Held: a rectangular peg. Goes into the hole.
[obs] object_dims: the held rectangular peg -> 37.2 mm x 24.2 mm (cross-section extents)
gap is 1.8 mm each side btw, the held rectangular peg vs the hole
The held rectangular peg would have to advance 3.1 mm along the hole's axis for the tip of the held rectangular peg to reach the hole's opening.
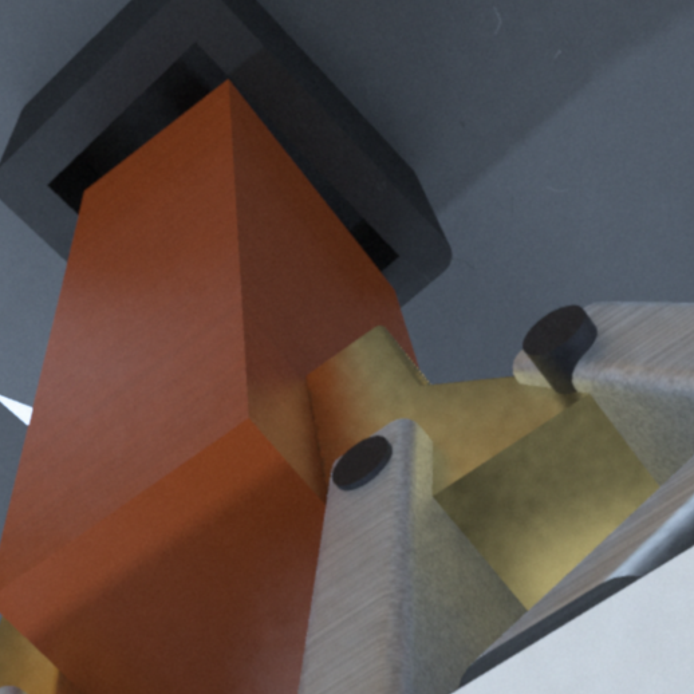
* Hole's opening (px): (225,221)
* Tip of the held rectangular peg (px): (242,241)
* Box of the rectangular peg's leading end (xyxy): [84, 79, 394, 388]
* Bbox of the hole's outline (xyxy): [46, 41, 399, 381]
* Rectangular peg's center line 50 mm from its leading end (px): (253,411)
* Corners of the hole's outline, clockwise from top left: (46,185), (195,41), (399,256), (252,381)
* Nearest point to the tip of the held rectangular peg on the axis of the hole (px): (226,228)
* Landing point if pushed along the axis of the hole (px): (241,233)
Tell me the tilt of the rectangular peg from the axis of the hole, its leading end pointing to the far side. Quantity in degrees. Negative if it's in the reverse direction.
0
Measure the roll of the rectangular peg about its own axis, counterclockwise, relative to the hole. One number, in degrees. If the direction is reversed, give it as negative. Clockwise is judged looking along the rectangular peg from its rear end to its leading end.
-5
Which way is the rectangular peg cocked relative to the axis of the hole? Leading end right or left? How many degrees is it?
0°
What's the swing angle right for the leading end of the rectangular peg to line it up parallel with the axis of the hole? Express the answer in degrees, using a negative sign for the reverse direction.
0
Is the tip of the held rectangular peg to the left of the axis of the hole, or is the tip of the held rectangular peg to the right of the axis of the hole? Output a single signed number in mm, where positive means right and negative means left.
+2
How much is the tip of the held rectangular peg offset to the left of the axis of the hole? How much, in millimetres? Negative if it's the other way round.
-2
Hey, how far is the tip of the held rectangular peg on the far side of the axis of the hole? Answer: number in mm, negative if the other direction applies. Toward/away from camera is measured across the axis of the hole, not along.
+2
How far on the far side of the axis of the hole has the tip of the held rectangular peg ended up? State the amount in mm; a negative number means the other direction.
+2
